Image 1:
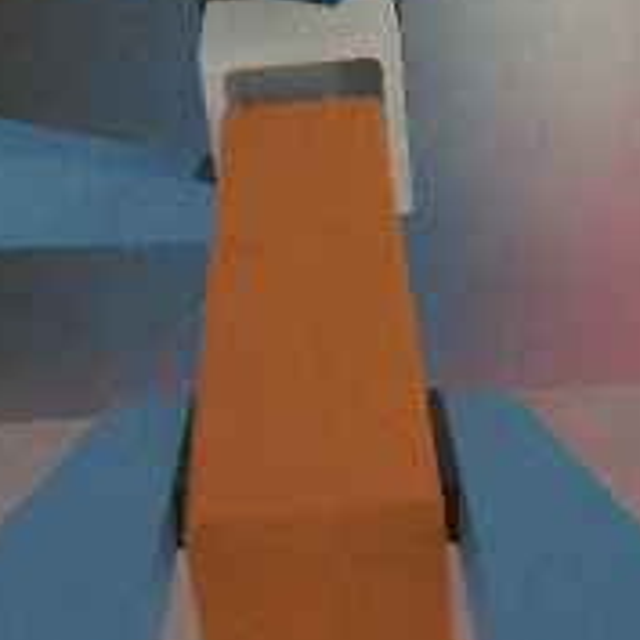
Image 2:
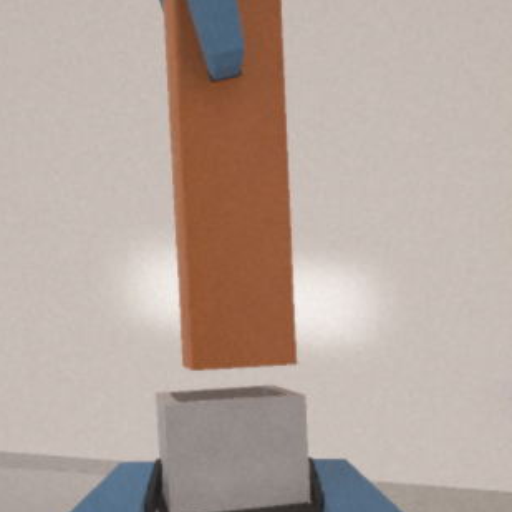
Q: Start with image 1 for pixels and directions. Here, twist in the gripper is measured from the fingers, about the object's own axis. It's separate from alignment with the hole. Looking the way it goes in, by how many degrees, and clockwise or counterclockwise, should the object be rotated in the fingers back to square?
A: It should be rotated 5.1° clockwise back to square.
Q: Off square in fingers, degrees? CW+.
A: -5.1°
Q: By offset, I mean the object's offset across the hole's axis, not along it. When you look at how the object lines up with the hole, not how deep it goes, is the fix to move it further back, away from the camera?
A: No
